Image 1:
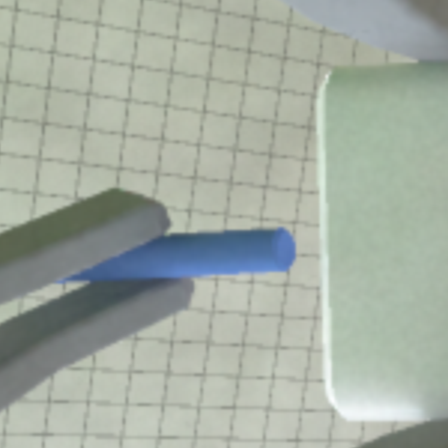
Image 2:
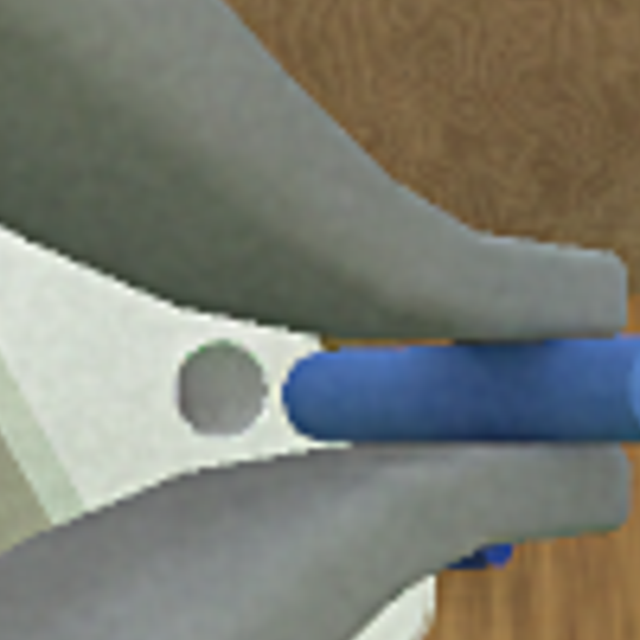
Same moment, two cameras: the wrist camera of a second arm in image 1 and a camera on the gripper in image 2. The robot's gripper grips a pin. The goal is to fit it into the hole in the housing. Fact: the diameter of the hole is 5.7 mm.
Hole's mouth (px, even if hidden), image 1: (361, 253)
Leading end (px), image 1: (287, 249)
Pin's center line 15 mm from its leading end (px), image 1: (169, 255)
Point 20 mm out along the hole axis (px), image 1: (200, 257)
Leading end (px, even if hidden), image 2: (321, 397)
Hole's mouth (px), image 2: (223, 390)
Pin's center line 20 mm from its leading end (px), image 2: (511, 392)
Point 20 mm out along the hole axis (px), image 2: (397, 395)
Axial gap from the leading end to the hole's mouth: 10 mm
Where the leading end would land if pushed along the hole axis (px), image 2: (241, 394)
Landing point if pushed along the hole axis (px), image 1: (364, 247)
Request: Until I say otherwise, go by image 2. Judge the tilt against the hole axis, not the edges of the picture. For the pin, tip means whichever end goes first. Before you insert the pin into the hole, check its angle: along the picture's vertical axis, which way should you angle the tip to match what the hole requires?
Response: Up
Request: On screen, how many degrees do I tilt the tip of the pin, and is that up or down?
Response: 2°, up
